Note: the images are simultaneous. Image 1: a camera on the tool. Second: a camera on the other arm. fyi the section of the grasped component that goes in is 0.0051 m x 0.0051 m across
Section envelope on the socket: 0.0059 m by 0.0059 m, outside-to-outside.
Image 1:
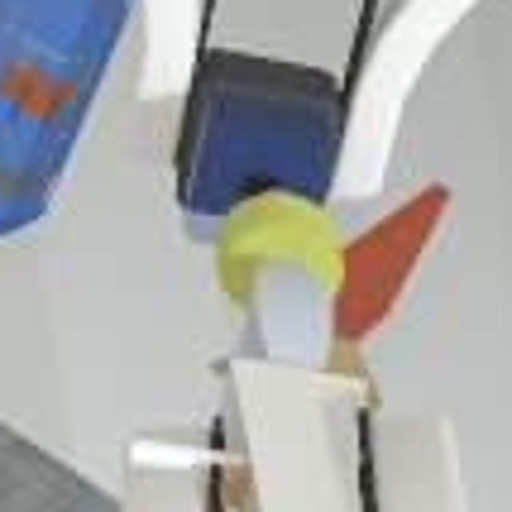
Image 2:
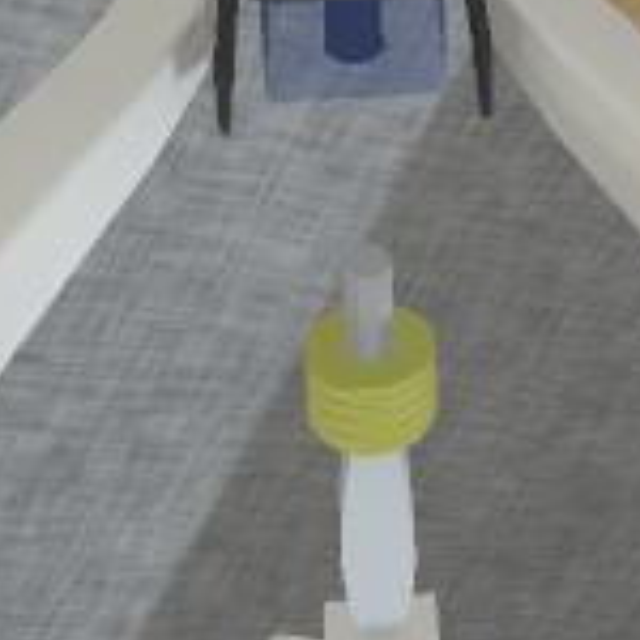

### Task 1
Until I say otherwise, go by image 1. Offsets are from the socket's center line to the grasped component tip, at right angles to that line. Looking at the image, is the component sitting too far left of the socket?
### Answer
No
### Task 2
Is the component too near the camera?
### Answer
Yes
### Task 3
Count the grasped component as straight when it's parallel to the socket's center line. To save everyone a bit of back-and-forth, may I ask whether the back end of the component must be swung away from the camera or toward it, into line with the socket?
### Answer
Away
